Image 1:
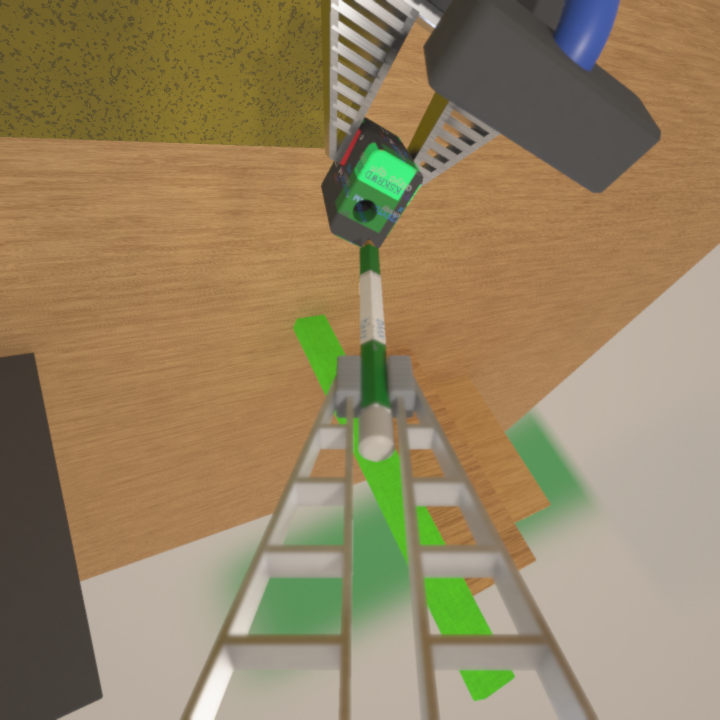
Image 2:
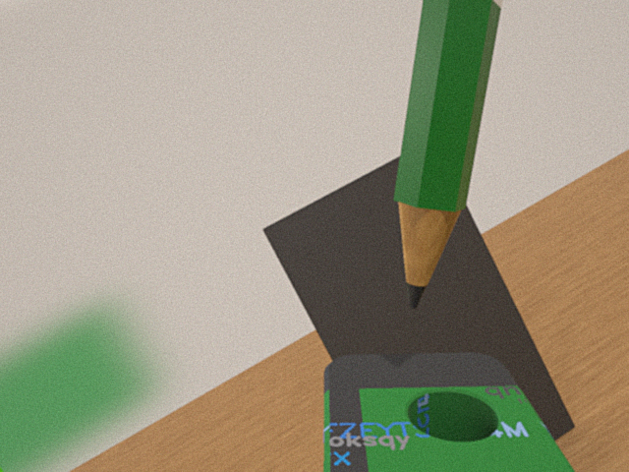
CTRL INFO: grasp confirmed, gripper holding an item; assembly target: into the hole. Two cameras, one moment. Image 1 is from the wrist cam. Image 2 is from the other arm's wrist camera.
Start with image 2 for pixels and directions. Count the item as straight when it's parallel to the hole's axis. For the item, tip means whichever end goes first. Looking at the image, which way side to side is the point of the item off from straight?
Left
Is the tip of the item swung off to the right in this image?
No.
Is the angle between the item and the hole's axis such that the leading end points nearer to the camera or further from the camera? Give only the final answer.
Nearer
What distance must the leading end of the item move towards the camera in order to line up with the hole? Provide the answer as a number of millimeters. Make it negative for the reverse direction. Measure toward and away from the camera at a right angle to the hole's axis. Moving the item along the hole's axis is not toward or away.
5.2
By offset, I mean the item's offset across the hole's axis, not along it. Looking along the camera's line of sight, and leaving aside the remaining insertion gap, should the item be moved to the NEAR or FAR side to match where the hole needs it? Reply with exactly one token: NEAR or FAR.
NEAR
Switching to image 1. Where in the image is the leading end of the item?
(368, 239)
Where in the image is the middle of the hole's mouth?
(365, 211)
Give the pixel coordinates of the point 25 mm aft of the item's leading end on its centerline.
(369, 270)
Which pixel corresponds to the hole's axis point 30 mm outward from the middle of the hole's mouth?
(377, 248)
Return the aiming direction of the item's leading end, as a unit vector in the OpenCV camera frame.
[0.00, -0.60, 0.80]
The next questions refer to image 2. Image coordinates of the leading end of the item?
(412, 307)
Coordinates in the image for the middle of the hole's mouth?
(452, 412)
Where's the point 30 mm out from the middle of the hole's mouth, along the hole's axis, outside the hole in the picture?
(463, 133)
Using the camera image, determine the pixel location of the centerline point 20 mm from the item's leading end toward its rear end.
(441, 131)
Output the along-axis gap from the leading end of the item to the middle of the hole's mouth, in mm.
9.9
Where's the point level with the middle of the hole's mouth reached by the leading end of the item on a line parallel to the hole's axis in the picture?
(411, 384)
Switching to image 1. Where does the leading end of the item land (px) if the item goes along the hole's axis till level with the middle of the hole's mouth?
(364, 227)
